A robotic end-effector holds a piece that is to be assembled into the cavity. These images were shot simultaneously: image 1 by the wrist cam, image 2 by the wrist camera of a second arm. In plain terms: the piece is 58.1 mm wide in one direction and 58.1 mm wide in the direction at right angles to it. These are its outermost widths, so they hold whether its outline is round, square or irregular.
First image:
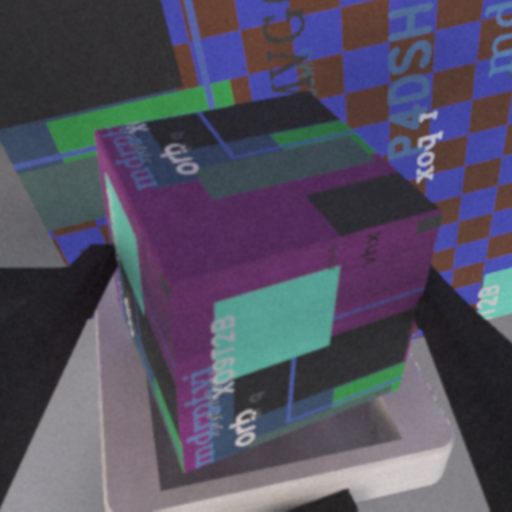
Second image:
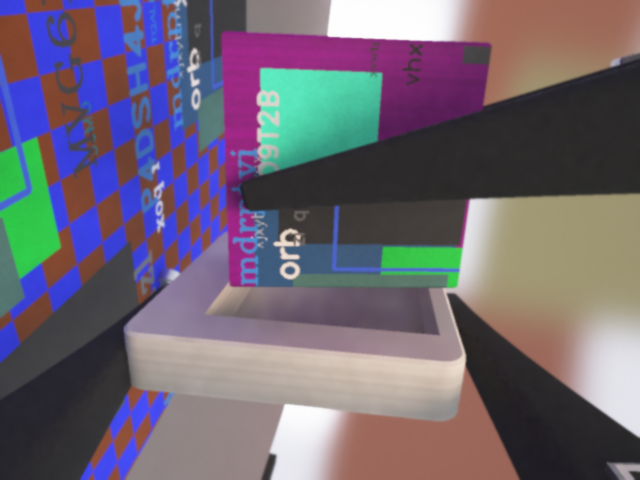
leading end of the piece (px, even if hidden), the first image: [250, 344]
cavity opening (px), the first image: [257, 366]
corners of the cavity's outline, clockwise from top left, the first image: [137, 305], [326, 277], [402, 439], [160, 491]
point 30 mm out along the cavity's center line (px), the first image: [260, 290]
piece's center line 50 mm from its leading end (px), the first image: [254, 197]
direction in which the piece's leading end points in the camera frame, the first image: [-0.04, 0.80, 0.59]
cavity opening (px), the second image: [330, 279]
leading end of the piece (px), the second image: [334, 250]
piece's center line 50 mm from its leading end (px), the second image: [342, 79]
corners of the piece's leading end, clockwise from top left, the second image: [248, 223], [403, 225], [454, 287], [232, 286]
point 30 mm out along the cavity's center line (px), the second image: [334, 187]
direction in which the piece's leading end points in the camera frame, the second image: [-0.03, 0.94, 0.33]
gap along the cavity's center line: 10.9 mm
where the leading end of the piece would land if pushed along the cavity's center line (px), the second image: [332, 282]
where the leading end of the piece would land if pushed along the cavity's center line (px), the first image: [249, 370]
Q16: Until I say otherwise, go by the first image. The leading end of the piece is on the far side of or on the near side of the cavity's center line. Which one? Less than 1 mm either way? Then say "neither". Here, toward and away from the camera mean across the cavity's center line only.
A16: near side
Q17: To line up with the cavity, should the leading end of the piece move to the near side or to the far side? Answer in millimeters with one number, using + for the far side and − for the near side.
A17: 1.6
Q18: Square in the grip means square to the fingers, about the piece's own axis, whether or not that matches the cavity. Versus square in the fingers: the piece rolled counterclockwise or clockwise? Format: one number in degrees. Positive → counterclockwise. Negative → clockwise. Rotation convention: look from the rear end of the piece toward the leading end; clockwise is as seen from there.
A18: 26
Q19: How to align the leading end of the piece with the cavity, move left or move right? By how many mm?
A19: right, 2.2 mm
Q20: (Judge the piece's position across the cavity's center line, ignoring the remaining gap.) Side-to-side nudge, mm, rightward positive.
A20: 2.2 mm
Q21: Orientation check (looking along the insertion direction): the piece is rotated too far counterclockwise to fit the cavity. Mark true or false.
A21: True
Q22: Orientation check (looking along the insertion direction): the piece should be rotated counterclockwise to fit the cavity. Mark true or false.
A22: False
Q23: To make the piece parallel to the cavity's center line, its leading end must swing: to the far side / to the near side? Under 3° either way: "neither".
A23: neither
